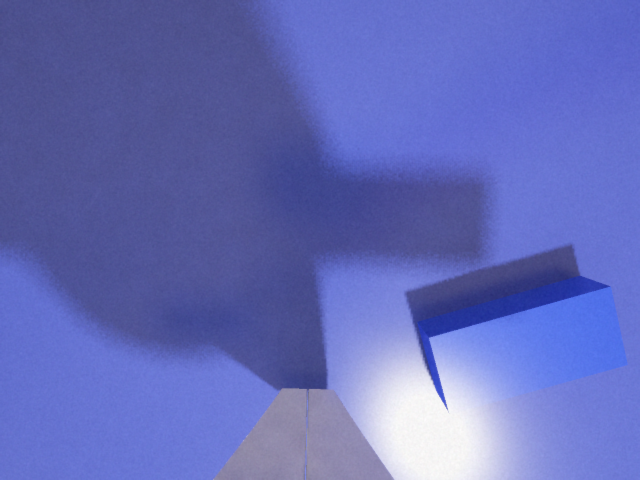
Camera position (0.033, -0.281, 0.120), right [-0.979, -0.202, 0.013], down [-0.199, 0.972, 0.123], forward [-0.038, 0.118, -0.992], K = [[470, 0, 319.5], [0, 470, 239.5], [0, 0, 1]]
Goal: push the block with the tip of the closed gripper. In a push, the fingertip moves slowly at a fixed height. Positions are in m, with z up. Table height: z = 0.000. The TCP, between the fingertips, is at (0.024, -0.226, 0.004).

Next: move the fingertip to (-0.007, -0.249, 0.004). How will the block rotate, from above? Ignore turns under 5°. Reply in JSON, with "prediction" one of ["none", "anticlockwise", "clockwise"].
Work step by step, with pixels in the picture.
The push goes from (307, 397) to (441, 335).
In the picture, it goes mostly right.
The center of mass is at (517, 342). Projected to the push's height, it's at (513, 339).
The push's line passes above the center of mass.
Pushing right, above the center of mass, turns it clockwise.
Answer: {"prediction": "clockwise"}
